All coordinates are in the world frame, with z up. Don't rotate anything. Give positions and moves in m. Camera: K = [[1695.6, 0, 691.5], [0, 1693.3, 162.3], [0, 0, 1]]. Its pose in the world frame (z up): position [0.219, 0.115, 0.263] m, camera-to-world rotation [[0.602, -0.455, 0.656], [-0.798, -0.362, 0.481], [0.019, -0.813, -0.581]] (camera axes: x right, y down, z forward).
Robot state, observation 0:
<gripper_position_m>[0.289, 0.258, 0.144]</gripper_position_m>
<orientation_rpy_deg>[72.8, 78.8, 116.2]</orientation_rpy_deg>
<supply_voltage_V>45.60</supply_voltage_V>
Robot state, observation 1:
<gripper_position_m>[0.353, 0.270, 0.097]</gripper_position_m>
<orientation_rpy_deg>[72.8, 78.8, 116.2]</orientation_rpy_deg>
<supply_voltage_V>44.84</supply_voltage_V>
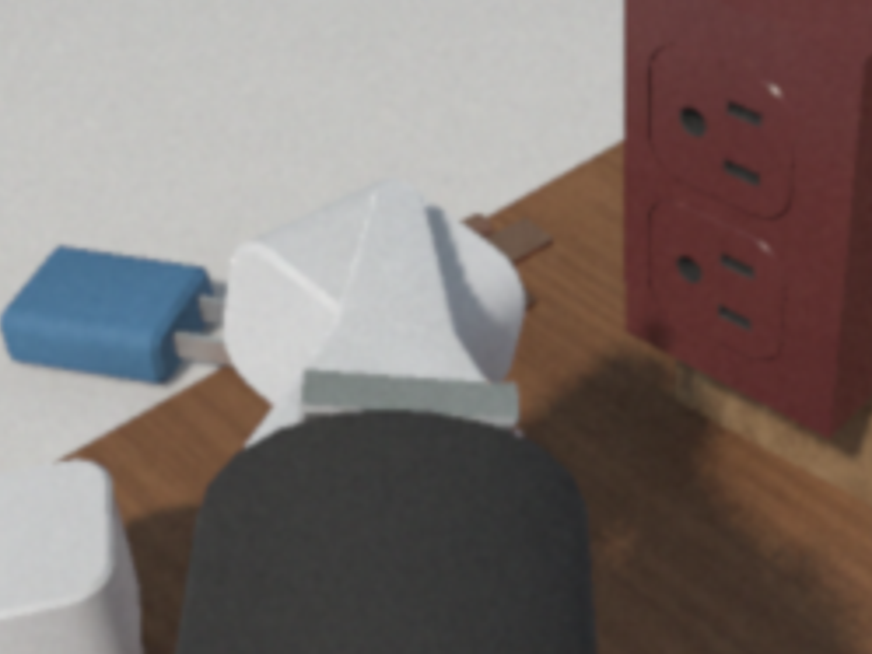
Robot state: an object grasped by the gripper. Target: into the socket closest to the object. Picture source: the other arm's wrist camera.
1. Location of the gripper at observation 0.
[0.289, 0.258, 0.144]
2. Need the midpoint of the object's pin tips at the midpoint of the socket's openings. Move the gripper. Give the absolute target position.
[0.399, 0.262, 0.097]
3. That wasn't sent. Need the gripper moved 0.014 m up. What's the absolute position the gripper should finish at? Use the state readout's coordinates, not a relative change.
[0.353, 0.270, 0.111]
